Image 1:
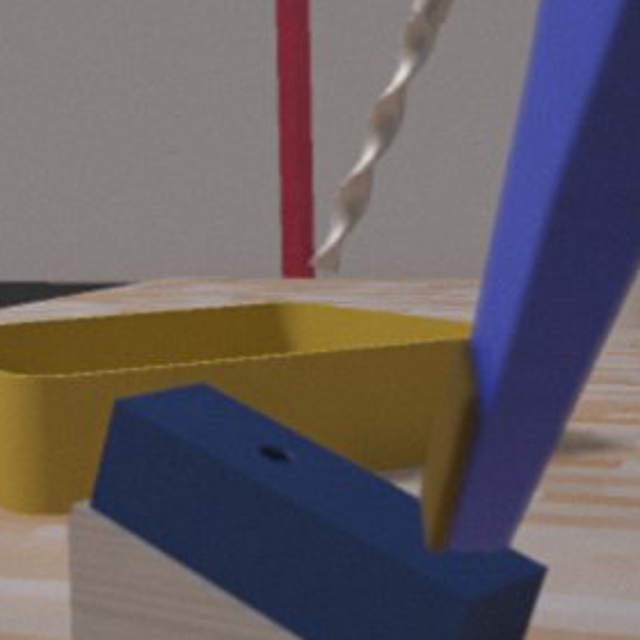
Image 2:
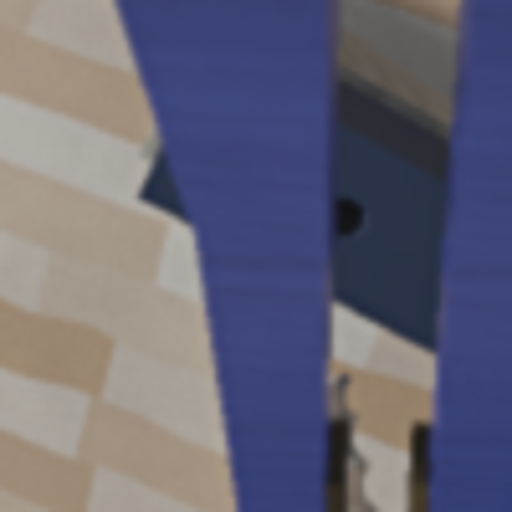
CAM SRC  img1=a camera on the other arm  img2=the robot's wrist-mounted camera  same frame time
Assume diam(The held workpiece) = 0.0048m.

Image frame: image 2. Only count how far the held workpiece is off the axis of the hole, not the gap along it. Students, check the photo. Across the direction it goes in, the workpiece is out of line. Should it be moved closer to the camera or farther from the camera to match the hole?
Closer
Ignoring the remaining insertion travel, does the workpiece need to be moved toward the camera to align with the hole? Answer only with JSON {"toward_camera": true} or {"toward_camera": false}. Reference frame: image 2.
{"toward_camera": true}
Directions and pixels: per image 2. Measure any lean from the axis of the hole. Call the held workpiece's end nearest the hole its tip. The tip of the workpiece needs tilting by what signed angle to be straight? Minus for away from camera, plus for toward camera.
+4°
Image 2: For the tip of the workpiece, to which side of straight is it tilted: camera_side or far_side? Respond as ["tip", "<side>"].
["tip", "far_side"]
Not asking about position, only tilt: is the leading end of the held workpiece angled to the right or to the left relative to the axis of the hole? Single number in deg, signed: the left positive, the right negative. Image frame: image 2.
6
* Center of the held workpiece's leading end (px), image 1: (323, 268)
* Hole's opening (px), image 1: (277, 454)
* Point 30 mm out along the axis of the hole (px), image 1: (327, 271)
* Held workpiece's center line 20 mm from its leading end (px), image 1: (377, 138)
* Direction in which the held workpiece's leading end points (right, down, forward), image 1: [-0.35, 0.90, 0.26]
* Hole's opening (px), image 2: (344, 218)
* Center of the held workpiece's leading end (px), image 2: (333, 385)
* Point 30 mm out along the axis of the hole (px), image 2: (334, 309)
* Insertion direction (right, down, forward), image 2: [-0.02, -0.44, 0.90]
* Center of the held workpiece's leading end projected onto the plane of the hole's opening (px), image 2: (343, 278)
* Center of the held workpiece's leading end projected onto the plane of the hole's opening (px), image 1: (267, 473)
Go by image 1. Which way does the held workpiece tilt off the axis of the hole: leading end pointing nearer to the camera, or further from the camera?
Nearer
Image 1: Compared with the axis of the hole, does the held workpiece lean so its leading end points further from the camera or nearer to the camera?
Nearer
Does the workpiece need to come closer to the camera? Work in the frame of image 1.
No.
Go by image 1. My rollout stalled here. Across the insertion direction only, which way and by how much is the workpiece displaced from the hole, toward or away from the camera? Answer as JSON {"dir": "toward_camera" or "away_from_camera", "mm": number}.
{"dir": "toward_camera", "mm": 8.5}
